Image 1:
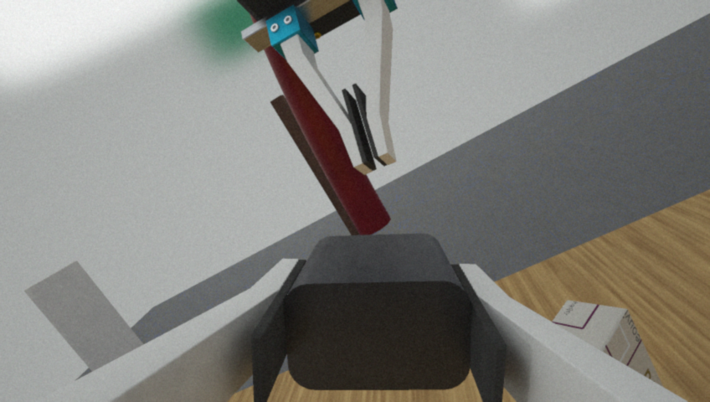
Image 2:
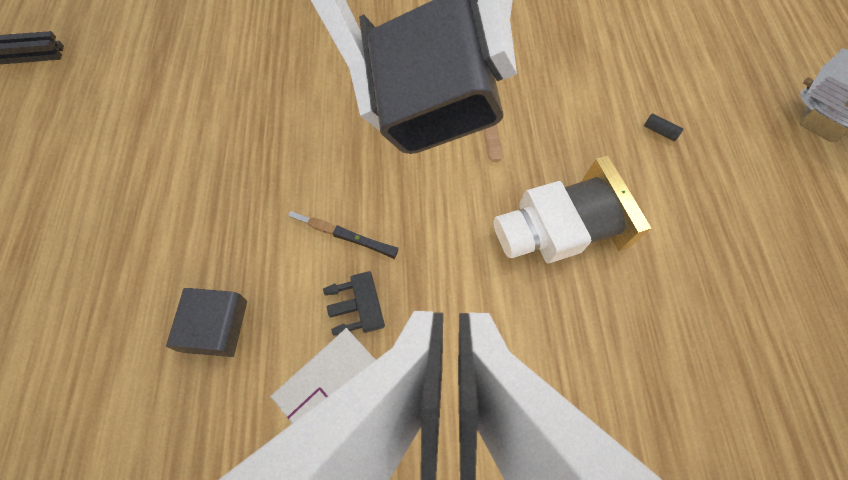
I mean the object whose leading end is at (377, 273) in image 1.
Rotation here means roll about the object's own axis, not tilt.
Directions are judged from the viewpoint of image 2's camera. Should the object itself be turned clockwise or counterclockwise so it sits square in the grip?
counterclockwise
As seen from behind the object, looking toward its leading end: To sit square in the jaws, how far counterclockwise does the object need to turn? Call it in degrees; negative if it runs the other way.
-3
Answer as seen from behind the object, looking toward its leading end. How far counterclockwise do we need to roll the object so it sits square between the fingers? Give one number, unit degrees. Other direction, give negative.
-3
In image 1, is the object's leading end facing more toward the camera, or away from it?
away
